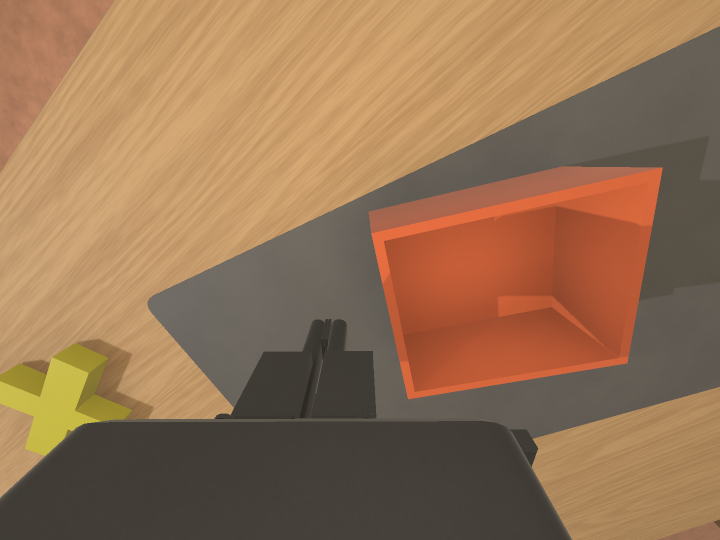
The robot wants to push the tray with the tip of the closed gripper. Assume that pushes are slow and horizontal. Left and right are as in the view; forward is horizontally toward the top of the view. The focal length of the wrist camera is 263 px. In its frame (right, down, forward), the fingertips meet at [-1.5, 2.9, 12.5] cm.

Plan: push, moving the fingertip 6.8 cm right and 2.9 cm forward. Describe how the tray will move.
It slides, and turns clockwise by about 15° (seen from above).

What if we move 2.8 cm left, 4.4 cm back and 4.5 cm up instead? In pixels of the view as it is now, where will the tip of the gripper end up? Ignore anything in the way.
[246, 498]

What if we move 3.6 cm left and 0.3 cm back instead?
[255, 335]

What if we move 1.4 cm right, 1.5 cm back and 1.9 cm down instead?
[358, 334]

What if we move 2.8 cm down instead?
[334, 301]

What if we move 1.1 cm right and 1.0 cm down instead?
[353, 320]

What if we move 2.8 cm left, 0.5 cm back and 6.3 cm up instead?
[196, 484]

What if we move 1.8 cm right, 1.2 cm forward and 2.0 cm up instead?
[368, 333]

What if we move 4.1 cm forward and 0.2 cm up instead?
[324, 250]
